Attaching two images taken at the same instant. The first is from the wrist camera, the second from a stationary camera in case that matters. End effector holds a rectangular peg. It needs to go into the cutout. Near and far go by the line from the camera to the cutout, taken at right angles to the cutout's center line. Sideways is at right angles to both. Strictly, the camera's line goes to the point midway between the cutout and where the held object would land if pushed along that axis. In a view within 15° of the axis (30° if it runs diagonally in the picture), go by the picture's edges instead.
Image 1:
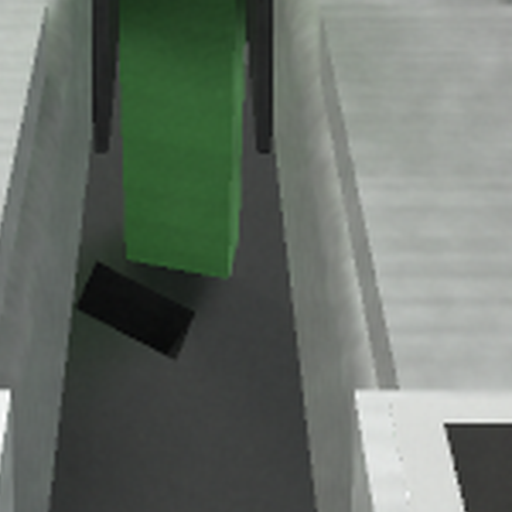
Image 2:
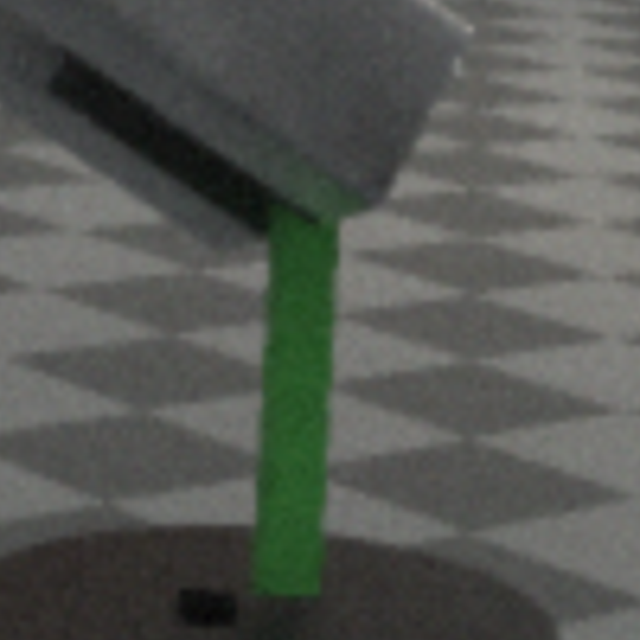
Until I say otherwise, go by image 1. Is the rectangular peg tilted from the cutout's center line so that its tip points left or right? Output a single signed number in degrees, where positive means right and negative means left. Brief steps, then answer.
Tip at [182, 247]
30 mm back along its center line: [182, 12]
If it were straight, that would be at [303, 58]
The difference has a component of 126.8 px left
At about 13.09 px/mm, that's 126.8 / 13.09 = 9.7 mm
Its upper end leans asin(9.7 / 30) = 19° that way, so its tip points right
Final answer: 19
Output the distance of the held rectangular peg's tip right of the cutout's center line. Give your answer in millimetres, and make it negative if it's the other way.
0.5
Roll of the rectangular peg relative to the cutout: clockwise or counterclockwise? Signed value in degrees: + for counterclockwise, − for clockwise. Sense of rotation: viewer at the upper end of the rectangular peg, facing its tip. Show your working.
Across its tip, its midline runs from [132, 237] to [233, 257]
Matched to the cutout, that would run from [133, 233] to [232, 262]
So it's rolled about 7° counterclockwise
Final answer: 7
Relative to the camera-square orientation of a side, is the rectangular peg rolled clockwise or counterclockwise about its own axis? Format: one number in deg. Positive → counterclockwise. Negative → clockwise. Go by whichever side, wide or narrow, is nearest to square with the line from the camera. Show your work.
Across its tip, its midline runs from [132, 237] to [233, 257]
Square to the camera, that would run from [130, 247] to [234, 247]
So it's rolled about 13° clockwise
Final answer: -13
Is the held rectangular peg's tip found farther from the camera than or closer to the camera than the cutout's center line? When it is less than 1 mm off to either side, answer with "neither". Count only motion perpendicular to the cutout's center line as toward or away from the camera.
farther
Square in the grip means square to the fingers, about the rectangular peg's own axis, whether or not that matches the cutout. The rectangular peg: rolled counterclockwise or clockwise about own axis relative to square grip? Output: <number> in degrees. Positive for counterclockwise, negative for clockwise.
-13
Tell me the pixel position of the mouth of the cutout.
[135, 310]
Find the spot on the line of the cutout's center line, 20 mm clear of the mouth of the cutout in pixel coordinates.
[210, 193]
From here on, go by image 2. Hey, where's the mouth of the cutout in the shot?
[207, 608]
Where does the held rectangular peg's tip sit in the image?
[285, 595]
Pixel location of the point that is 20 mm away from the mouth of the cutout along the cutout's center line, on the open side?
[218, 370]
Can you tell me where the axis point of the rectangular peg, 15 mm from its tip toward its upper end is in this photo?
[294, 411]
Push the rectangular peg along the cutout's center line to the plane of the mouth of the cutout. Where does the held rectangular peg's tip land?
[283, 618]
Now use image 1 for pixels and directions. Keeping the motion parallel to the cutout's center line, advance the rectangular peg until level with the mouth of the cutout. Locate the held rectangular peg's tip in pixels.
[175, 258]
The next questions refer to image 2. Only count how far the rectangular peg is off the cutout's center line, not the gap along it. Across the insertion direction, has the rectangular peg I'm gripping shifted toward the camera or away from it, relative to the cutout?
It has shifted toward the camera.
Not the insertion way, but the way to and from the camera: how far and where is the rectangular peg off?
1.4 mm too close to the camera
